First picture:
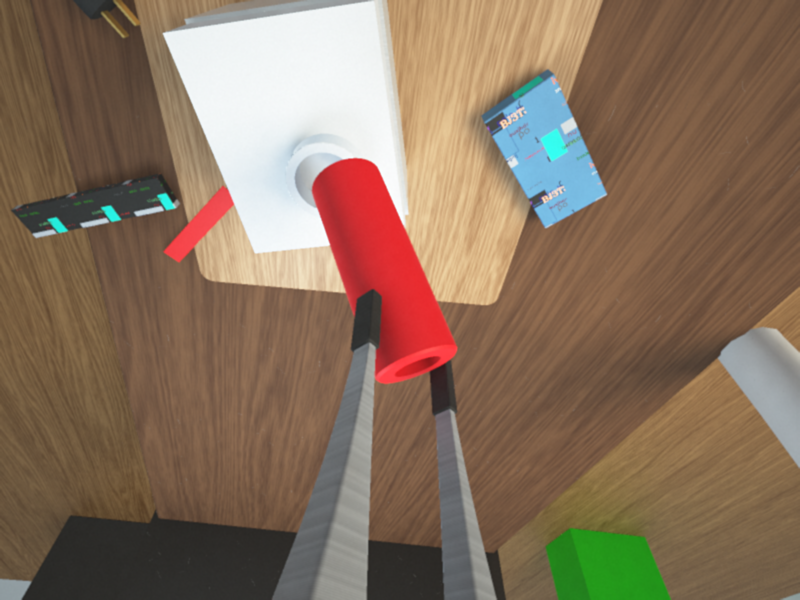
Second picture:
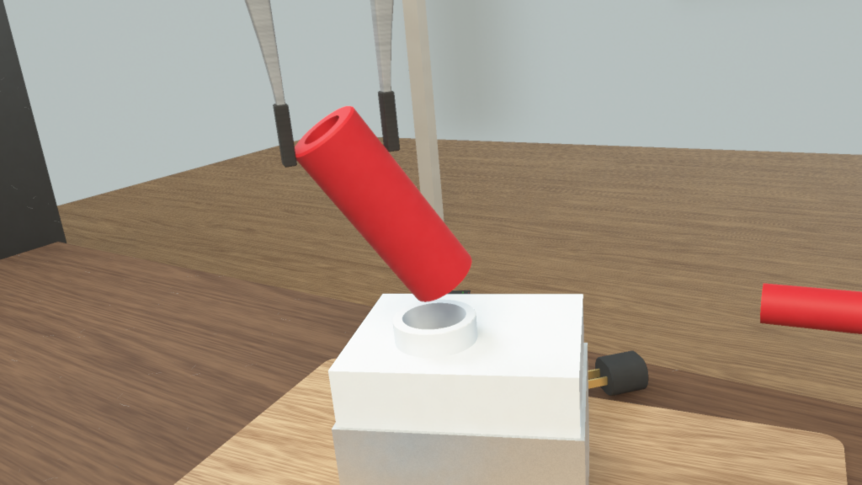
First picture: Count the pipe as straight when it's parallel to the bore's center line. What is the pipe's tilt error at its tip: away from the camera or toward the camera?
The tip is off by 18° toward the camera.

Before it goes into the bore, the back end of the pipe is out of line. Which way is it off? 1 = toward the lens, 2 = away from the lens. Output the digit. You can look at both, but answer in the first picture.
2

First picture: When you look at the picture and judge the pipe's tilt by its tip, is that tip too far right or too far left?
The tip is too far left.

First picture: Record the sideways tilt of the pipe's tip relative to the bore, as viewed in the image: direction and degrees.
Left, 27°

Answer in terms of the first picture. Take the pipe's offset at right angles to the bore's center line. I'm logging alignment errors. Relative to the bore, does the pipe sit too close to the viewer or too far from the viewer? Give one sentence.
It sits too close to the viewer.

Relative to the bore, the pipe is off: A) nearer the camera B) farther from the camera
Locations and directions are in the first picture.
A

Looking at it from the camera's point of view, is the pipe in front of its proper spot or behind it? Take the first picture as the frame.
front

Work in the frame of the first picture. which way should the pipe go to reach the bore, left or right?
left

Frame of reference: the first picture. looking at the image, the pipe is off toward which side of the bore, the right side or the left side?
the right side
